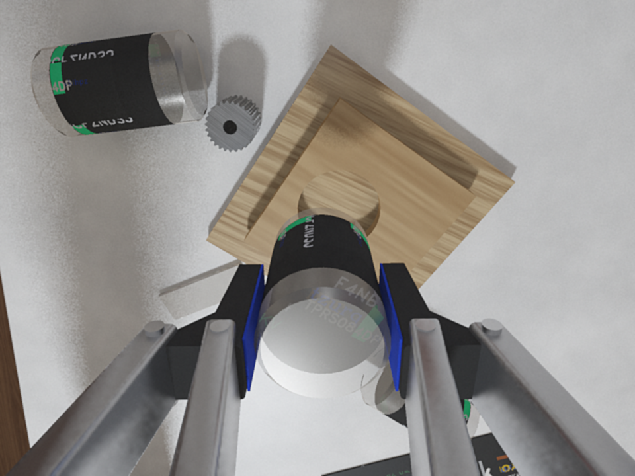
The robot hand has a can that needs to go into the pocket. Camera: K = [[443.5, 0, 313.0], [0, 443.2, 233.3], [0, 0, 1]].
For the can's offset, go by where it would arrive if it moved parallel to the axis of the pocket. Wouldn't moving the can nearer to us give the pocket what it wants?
No
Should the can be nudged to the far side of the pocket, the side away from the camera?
Yes
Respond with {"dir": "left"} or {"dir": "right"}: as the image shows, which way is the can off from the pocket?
{"dir": "left"}
